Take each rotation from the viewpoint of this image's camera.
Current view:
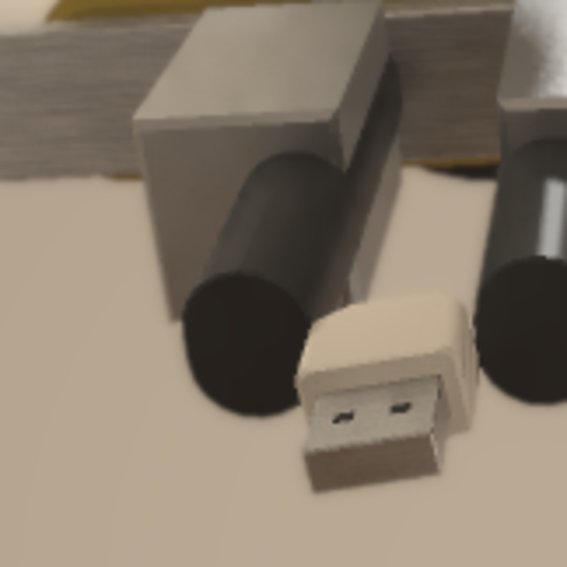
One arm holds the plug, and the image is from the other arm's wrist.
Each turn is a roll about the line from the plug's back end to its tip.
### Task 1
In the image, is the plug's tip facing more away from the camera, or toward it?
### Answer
toward

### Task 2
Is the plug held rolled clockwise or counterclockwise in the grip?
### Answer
counterclockwise
